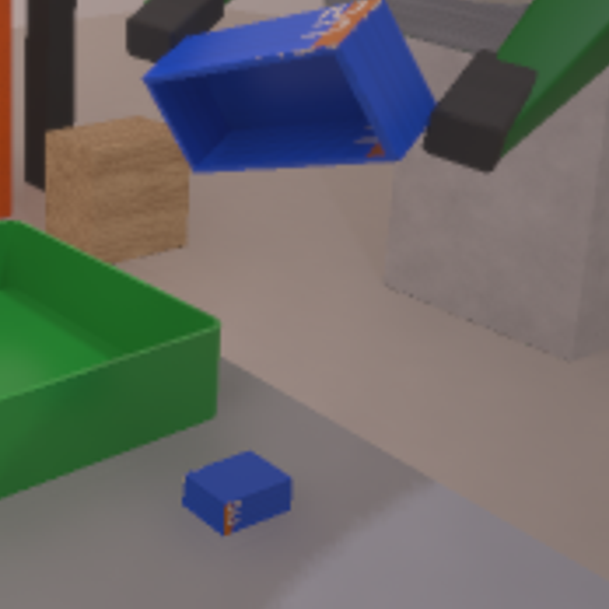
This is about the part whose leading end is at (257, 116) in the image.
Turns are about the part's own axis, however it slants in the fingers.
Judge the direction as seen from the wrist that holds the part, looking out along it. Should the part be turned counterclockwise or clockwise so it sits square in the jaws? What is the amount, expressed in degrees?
counterclockwise, 31 deg
